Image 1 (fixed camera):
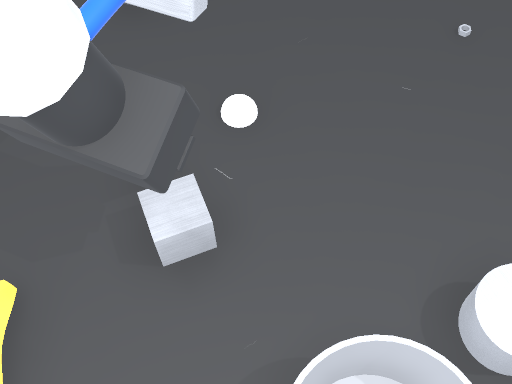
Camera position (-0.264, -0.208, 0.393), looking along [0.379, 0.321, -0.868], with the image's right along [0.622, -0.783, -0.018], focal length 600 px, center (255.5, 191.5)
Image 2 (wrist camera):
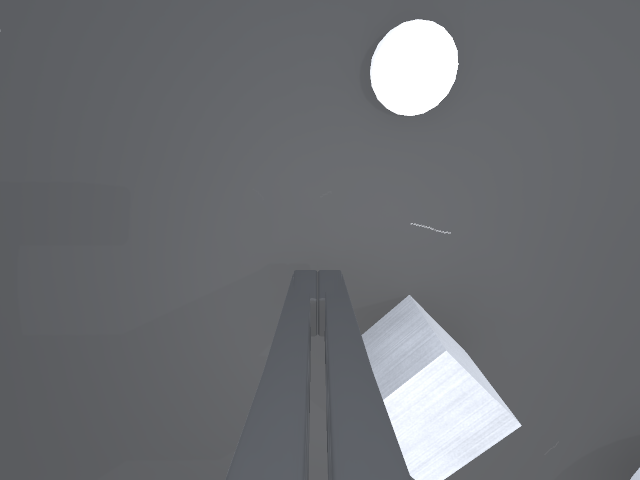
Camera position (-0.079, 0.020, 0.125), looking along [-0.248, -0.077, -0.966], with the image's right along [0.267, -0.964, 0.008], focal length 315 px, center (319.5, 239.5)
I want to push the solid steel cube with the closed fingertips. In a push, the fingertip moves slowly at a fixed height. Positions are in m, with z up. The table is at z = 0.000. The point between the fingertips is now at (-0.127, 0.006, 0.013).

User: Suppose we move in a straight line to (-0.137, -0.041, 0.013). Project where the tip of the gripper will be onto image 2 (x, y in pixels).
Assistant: (424, 340)

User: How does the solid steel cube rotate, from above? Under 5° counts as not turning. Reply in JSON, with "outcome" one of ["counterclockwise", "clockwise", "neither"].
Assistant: {"outcome": "clockwise"}

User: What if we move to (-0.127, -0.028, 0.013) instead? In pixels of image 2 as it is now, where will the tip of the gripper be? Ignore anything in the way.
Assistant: (402, 309)

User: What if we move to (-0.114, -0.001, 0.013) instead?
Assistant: (344, 263)
